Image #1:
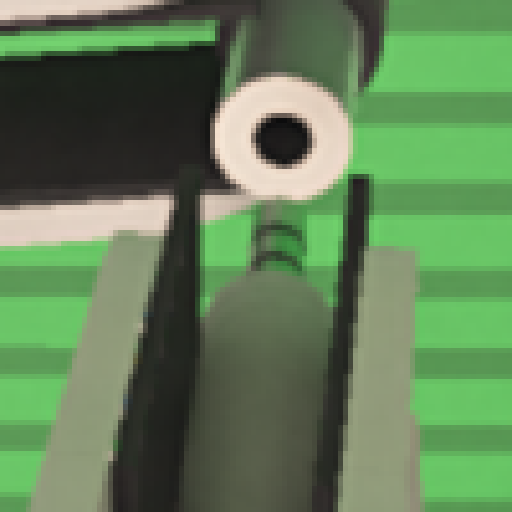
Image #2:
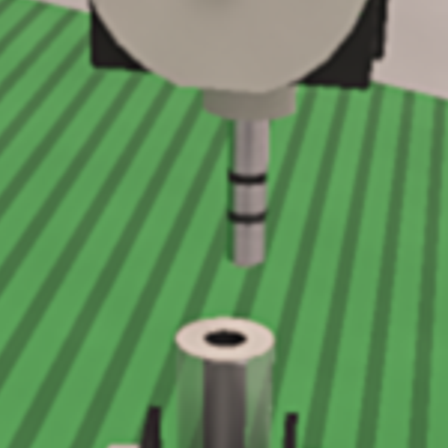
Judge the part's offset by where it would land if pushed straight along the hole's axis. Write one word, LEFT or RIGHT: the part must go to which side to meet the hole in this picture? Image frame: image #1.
LEFT
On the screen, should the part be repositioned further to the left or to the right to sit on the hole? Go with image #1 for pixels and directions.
It should be repositioned further to the left.
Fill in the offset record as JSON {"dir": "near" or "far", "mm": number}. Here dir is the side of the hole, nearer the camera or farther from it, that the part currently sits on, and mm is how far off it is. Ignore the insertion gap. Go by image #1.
{"dir": "far", "mm": 2}
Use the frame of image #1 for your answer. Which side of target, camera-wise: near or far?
Far.
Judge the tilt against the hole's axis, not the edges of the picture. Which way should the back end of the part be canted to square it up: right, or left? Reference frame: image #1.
It should be canted left.
